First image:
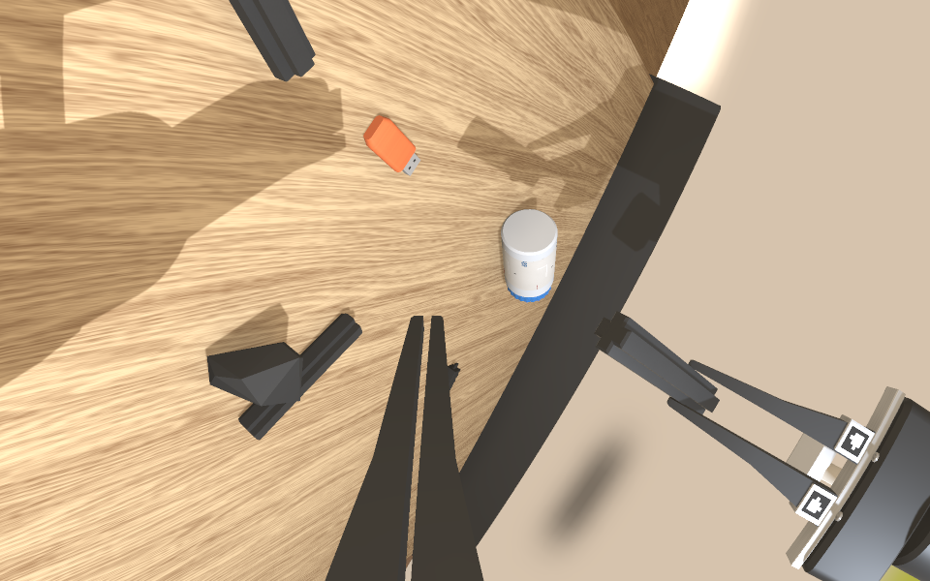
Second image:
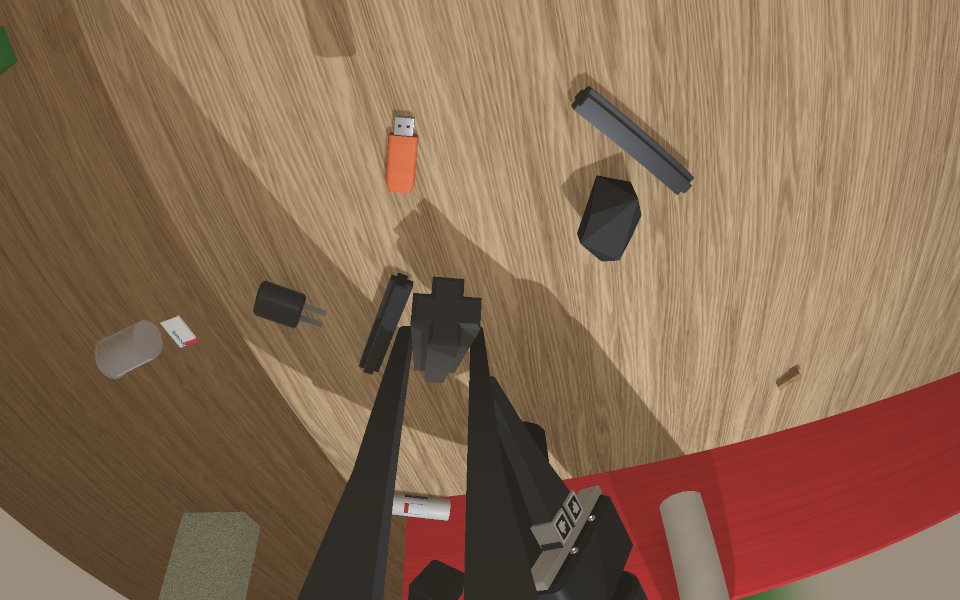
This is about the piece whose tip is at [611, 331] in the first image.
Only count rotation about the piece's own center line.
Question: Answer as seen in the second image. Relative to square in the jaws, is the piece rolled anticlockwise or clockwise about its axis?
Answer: clockwise

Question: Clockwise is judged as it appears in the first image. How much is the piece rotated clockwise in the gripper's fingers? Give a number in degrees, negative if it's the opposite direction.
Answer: -2.6
